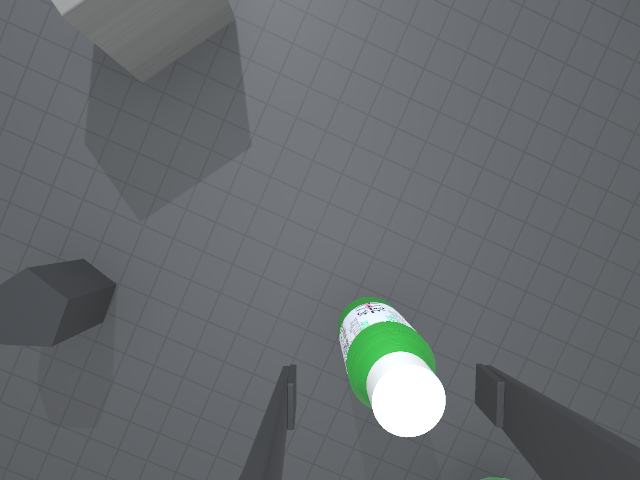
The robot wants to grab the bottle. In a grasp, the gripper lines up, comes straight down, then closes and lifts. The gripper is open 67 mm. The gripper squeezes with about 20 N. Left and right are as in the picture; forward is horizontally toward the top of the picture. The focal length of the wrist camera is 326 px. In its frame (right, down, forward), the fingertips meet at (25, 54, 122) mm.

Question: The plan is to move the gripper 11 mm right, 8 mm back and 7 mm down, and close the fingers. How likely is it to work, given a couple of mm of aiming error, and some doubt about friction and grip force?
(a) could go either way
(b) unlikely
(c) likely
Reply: c

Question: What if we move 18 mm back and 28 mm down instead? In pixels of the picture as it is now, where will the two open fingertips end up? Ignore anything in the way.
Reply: (299, 392) and (444, 391)

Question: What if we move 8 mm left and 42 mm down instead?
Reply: (284, 342) and (417, 342)

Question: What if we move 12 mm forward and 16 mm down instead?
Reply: (298, 338) and (456, 337)

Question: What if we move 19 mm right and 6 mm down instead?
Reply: (345, 376) and (514, 375)

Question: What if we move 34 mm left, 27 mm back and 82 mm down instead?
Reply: (249, 361) and (356, 361)

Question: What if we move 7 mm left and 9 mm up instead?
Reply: (275, 397) and (467, 396)
